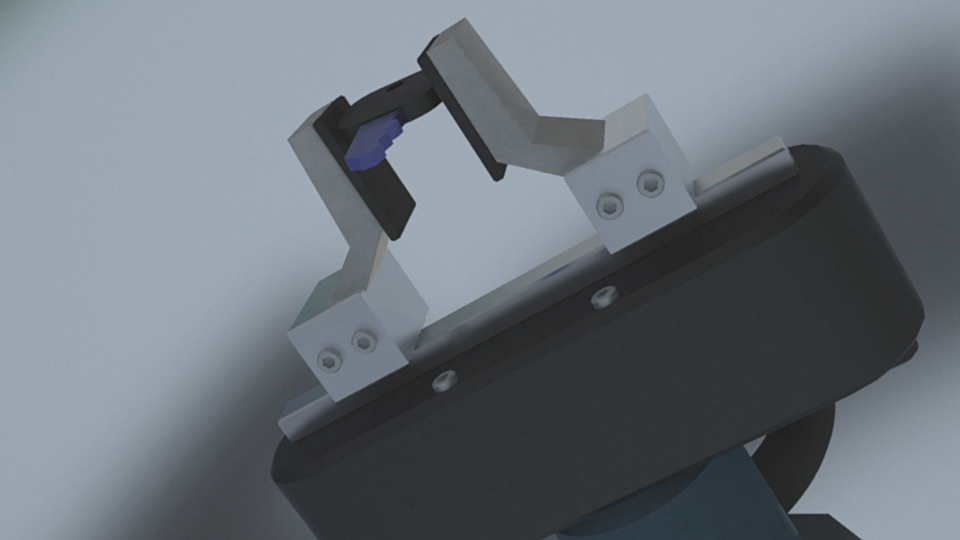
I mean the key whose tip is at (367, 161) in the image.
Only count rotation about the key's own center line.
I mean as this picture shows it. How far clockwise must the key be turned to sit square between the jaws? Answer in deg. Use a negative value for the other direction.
-8
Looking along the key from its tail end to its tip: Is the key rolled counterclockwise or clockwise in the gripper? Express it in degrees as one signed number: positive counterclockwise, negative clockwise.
8
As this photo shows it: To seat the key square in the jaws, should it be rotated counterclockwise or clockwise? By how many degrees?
8° counterclockwise
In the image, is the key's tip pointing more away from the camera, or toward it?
Toward
